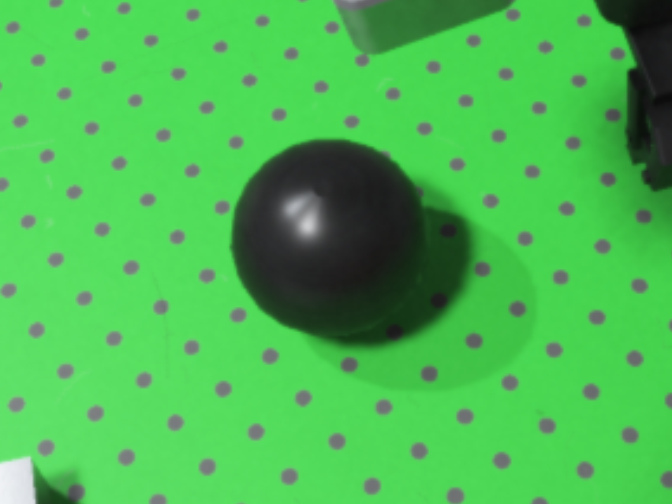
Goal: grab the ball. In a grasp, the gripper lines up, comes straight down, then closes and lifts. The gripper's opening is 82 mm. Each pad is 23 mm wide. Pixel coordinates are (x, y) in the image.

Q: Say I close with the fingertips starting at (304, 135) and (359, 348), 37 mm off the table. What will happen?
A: It's held firmly, and lifts cleanly.
